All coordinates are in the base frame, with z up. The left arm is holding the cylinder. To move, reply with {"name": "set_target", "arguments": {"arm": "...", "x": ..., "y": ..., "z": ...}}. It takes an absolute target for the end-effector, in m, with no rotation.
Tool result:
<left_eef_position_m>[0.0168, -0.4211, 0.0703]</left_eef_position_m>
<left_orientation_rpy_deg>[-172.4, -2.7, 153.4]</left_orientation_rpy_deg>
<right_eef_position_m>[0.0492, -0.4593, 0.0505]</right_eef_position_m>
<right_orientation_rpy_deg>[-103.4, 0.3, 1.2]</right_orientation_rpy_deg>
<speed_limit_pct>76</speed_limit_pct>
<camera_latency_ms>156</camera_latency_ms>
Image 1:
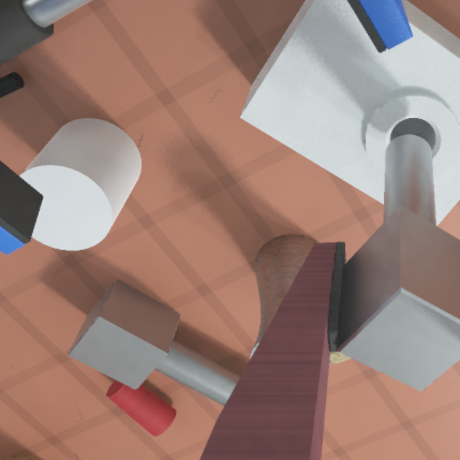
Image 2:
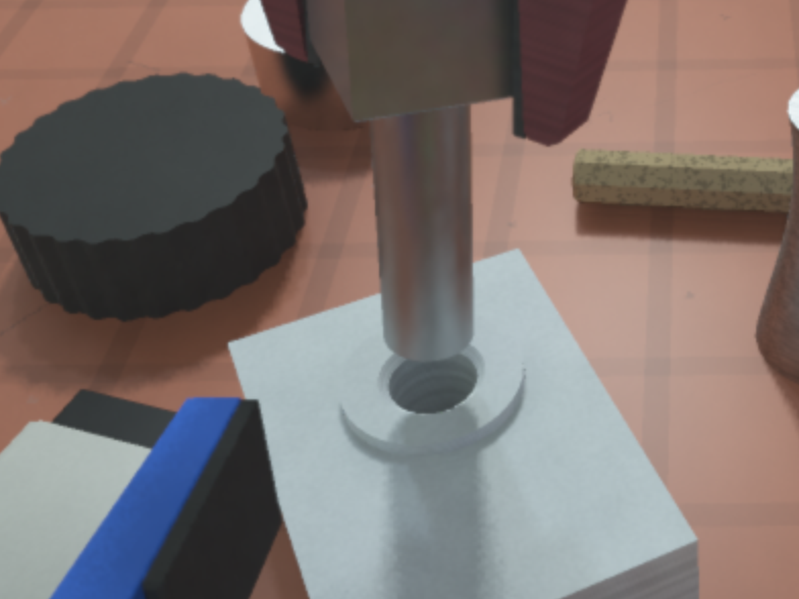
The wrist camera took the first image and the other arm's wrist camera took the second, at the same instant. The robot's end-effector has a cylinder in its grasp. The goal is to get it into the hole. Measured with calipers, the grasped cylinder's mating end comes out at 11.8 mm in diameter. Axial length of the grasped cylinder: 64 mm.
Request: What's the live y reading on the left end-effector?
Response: -0.4211
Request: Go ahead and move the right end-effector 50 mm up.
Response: {"name": "set_target", "arguments": {"arm": "right", "x": 0.0492, "y": -0.4593, "z": 0.1005}}
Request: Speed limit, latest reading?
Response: 76%
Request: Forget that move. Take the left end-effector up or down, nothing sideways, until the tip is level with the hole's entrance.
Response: {"name": "set_target", "arguments": {"arm": "left", "x": 0.0168, "y": -0.4211, "z": 0.0607}}
